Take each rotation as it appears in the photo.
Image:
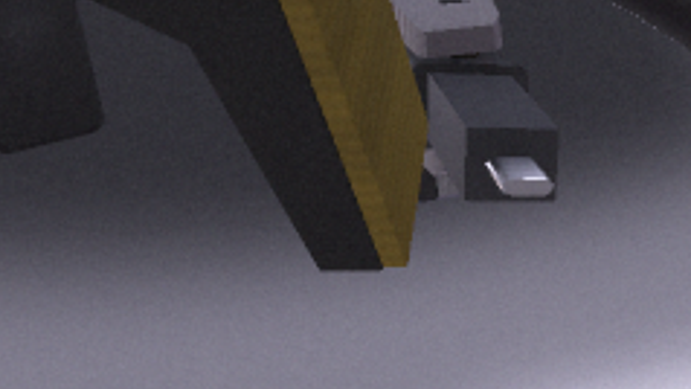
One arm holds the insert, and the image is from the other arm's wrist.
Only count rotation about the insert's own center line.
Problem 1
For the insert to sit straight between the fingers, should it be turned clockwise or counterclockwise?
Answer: Counterclockwise
